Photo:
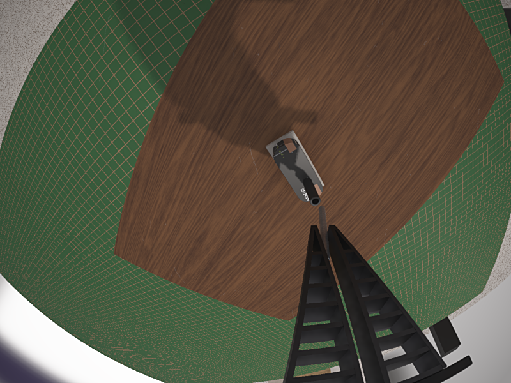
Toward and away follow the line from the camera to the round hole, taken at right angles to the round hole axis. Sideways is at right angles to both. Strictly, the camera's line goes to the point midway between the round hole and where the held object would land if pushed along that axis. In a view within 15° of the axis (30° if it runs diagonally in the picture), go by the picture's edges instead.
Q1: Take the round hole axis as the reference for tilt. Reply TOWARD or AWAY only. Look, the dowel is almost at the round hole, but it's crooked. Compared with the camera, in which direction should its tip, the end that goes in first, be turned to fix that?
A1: TOWARD
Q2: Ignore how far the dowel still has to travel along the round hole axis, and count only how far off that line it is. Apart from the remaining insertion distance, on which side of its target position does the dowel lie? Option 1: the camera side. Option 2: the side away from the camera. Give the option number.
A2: 2
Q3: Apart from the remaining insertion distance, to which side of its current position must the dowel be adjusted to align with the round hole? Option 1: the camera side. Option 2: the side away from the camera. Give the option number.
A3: 1
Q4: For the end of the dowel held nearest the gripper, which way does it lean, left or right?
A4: left
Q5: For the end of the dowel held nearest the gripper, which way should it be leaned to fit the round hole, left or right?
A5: right
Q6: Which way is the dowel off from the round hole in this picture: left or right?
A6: right
